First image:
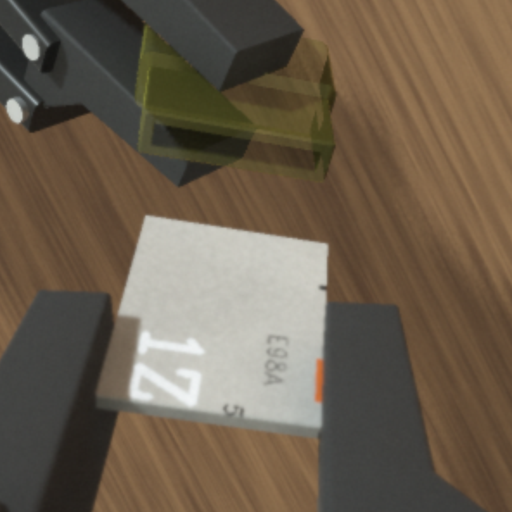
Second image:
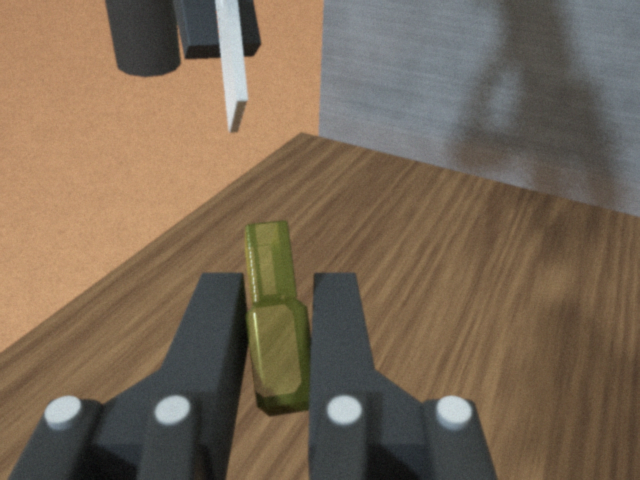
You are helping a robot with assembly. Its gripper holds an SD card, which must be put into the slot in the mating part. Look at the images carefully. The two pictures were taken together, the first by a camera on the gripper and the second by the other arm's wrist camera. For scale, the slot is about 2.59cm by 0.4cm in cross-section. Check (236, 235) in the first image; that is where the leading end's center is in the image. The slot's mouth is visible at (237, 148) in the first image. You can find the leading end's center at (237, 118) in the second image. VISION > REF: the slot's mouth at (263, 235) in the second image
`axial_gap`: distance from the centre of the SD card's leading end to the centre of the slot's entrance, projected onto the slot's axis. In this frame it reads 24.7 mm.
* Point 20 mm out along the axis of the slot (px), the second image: (252, 140)
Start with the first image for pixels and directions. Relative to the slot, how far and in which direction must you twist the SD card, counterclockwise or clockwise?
Twist it 4° clockwise.
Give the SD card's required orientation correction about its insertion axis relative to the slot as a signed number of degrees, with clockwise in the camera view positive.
4°
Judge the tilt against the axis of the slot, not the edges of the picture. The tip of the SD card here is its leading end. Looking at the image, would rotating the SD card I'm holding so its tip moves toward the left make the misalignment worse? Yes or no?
No
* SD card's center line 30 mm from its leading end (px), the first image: (210, 404)
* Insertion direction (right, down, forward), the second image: [0.13, 0.98, -0.13]
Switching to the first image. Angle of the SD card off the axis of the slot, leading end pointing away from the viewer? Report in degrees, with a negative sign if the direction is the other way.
1
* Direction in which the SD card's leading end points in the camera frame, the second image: [0.11, 0.99, -0.03]
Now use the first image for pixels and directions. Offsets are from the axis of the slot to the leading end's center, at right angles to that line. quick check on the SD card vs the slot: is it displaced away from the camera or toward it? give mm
toward the camera, 3 mm
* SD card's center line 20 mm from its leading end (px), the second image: (227, 23)
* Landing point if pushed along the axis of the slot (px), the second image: (251, 236)
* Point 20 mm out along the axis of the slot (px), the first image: (238, 228)
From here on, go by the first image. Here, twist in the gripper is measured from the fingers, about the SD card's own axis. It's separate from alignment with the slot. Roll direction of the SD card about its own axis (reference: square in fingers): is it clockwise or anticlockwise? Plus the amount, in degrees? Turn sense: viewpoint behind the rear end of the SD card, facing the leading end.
Clockwise, 8°
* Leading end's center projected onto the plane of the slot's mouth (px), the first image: (234, 134)
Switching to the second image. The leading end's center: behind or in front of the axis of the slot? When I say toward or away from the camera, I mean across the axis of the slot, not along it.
In front
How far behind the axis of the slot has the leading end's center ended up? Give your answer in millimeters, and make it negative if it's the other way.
-1
